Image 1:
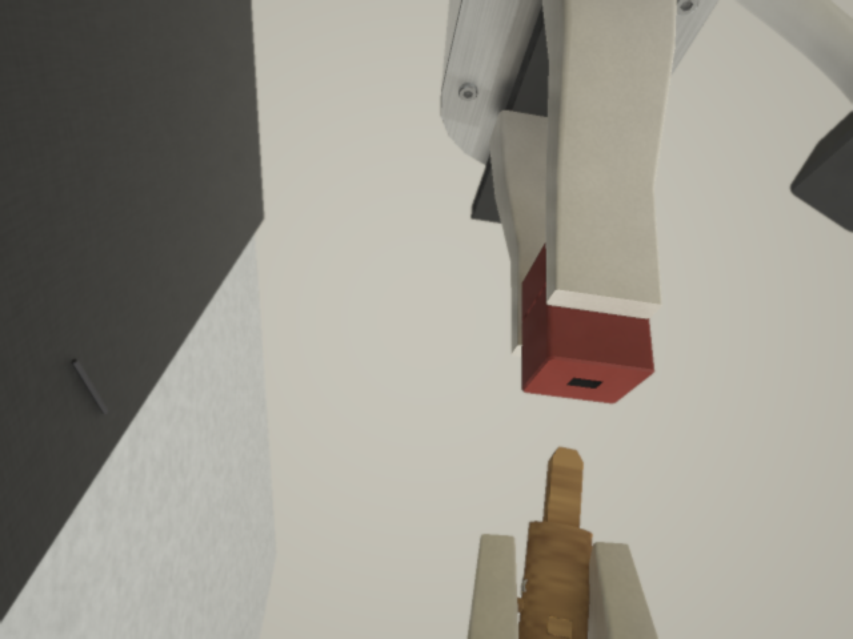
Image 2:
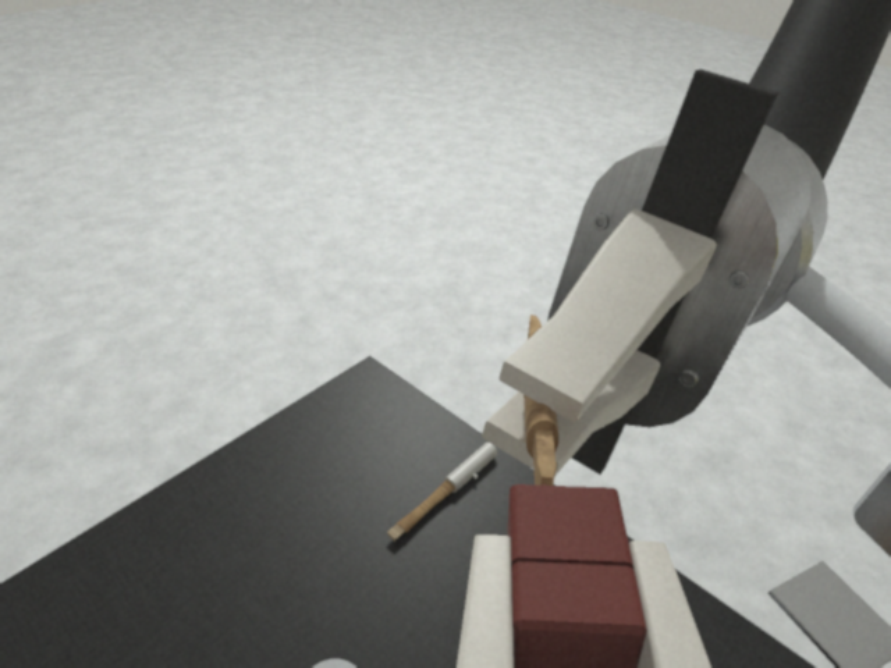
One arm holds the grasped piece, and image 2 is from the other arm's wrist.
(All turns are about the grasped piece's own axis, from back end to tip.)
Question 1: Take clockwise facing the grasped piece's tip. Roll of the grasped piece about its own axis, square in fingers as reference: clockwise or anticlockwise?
Anticlockwise
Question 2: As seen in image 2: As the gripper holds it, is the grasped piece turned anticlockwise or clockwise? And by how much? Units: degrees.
9° anticlockwise
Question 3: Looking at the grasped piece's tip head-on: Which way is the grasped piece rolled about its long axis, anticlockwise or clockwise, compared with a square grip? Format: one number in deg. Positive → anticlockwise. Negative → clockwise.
9
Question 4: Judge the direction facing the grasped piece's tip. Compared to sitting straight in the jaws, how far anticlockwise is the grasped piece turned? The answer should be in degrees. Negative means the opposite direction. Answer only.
9
